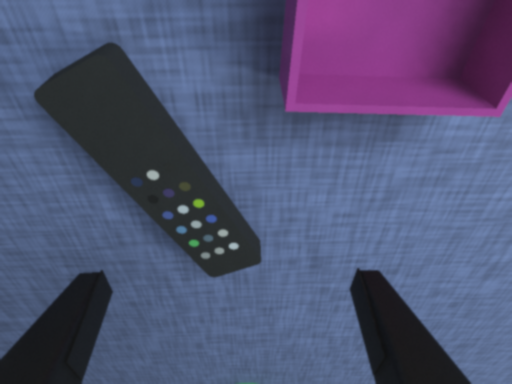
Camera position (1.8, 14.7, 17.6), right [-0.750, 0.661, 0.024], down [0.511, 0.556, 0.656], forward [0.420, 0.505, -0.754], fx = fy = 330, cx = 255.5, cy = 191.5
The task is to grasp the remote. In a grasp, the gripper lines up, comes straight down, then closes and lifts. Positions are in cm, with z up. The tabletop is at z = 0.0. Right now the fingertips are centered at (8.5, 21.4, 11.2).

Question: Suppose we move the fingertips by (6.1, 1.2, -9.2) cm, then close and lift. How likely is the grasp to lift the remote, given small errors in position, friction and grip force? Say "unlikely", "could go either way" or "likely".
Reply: could go either way
